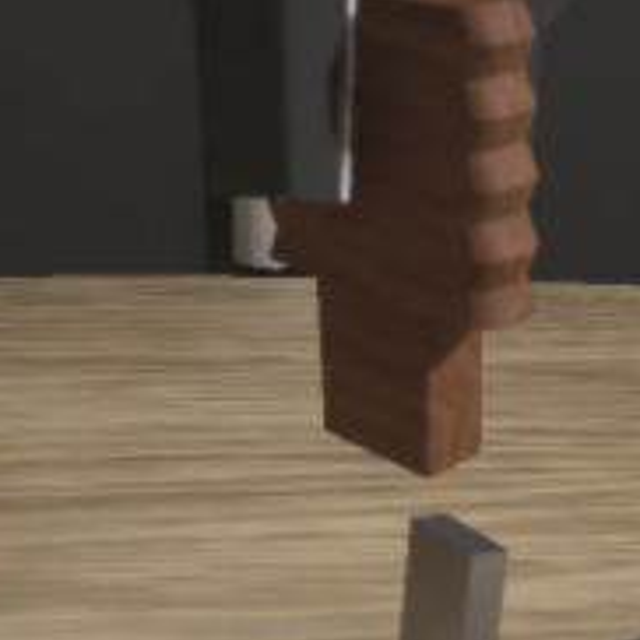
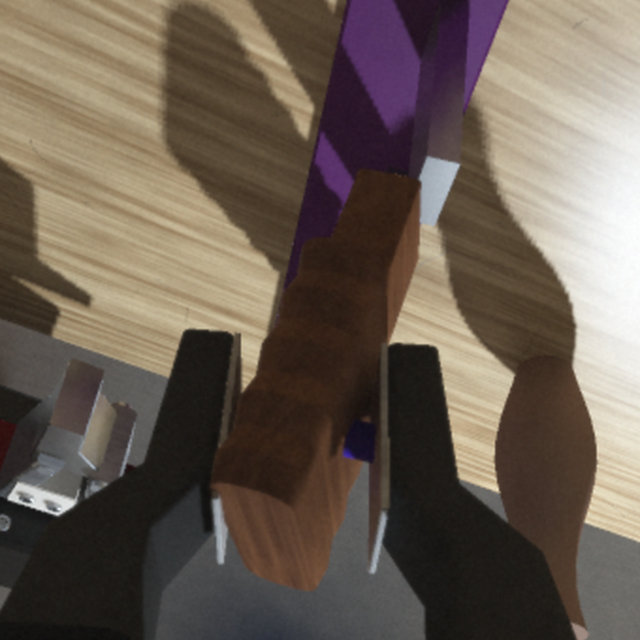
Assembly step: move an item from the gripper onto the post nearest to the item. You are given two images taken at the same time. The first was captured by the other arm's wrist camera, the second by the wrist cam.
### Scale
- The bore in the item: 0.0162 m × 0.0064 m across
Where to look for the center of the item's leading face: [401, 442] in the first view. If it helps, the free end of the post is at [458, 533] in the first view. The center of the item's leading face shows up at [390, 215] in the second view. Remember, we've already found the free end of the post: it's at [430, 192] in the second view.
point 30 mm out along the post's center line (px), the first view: [477, 314]
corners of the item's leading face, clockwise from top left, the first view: [321, 431], [377, 406], [483, 453], [427, 481]
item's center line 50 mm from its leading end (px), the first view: [387, 72]
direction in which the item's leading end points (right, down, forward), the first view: [0.12, 0.86, 0.50]
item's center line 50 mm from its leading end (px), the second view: [293, 474]
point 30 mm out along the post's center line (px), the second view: [419, 323]
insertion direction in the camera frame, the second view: [0.12, -0.85, 0.51]
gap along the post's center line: 1.2 cm
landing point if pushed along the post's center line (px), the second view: [396, 165]
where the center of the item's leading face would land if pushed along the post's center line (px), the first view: [394, 528]
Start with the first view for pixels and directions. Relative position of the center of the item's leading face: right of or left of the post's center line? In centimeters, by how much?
left, 0.9 cm
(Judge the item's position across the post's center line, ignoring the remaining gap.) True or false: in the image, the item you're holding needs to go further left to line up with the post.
False
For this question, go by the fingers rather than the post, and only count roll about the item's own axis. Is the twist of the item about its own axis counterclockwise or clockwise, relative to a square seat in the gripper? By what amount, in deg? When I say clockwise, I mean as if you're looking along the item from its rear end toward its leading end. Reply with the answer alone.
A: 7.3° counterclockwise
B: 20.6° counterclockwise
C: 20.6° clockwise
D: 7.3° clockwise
A
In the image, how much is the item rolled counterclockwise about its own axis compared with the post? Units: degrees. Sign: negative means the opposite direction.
13.7
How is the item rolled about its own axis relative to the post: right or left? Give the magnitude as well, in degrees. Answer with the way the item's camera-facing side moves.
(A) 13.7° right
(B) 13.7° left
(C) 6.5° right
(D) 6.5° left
A
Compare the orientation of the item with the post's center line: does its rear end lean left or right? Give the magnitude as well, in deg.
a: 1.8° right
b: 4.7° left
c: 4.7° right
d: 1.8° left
b
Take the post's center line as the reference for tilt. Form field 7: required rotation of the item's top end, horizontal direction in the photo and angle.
Right, 4.7°
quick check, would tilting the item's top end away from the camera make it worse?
no
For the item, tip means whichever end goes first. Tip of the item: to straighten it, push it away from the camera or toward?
Toward
